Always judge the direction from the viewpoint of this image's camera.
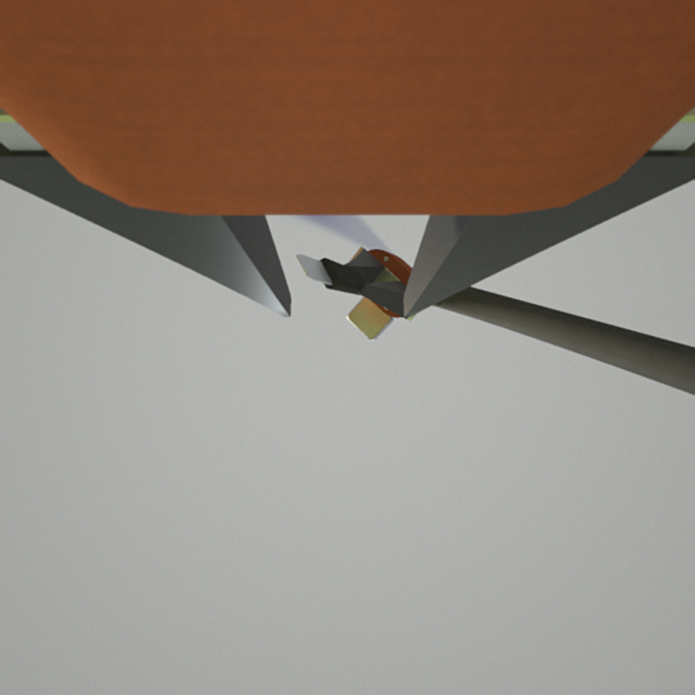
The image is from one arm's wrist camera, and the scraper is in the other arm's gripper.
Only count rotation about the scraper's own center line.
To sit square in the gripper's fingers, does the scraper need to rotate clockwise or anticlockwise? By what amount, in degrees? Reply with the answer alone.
anticlockwise, 19 degrees
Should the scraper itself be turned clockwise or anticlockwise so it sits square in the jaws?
anticlockwise
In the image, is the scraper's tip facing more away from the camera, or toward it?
toward
